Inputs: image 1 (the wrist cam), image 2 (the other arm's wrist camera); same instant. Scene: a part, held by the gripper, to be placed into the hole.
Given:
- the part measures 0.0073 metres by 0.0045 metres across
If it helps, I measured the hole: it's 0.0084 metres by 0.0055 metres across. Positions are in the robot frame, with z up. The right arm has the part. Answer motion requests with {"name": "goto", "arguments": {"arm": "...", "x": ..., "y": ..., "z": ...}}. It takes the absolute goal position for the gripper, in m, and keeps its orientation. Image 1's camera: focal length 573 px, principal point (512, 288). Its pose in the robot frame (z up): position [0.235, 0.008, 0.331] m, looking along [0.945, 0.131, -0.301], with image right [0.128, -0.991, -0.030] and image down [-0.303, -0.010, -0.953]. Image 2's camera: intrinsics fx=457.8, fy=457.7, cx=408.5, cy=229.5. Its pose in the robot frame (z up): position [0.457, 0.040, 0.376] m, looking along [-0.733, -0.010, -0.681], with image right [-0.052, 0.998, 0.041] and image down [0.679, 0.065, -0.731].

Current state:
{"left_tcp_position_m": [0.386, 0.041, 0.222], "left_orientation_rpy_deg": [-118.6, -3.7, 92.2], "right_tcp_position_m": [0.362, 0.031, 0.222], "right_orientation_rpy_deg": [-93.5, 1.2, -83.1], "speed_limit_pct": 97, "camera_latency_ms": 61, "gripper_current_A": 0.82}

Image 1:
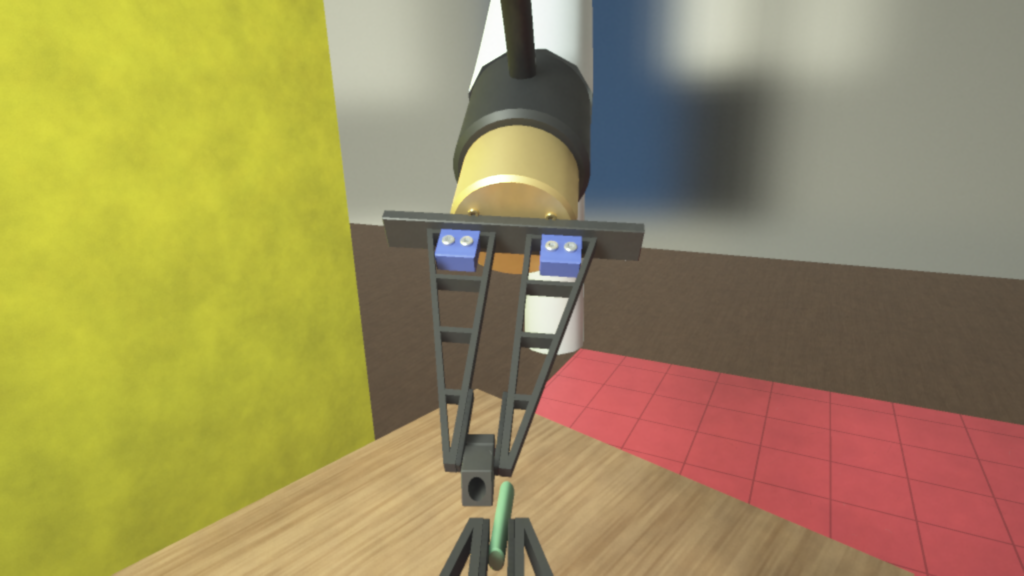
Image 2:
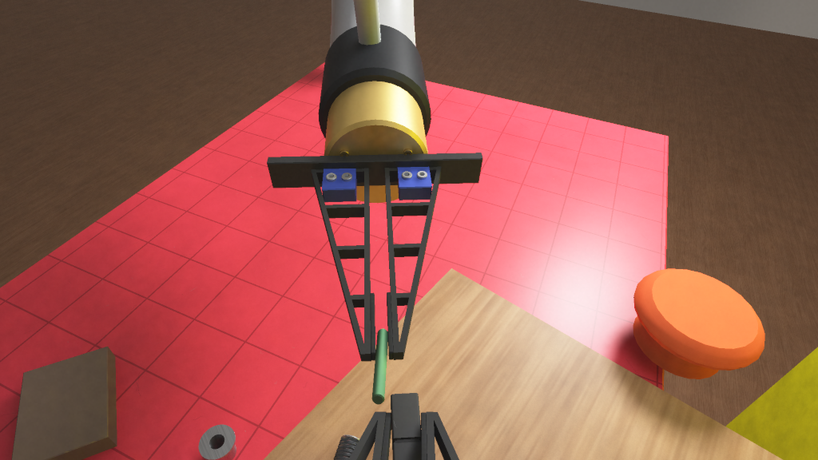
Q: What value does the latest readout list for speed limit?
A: 97%

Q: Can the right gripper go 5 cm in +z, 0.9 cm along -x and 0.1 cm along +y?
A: {"name": "goto", "arguments": {"arm": "right", "x": 0.353, "y": 0.032, "z": 0.272}}

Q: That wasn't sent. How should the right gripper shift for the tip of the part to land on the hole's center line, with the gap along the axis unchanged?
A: {"name": "goto", "arguments": {"arm": "right", "x": 0.361, "y": 0.040, "z": 0.222}}
